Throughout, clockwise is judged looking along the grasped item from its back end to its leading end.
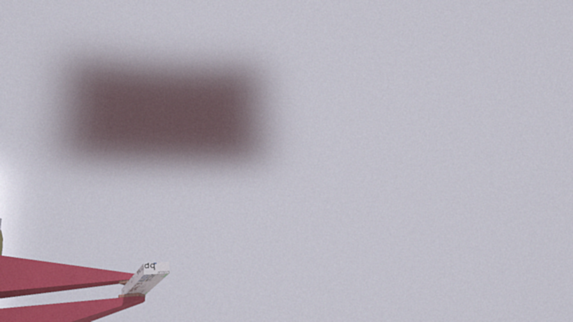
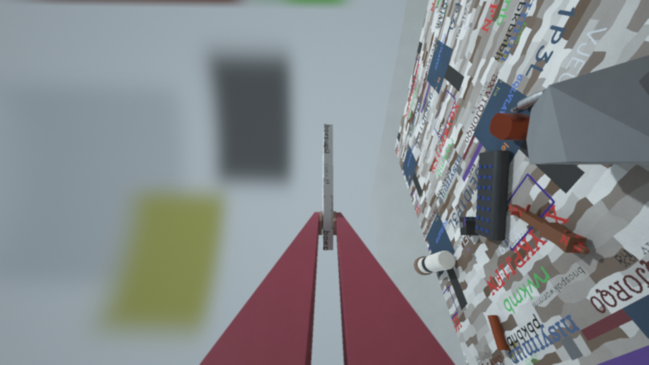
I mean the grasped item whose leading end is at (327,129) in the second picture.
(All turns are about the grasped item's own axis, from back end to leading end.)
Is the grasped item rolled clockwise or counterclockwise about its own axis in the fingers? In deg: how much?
clockwise, 4°
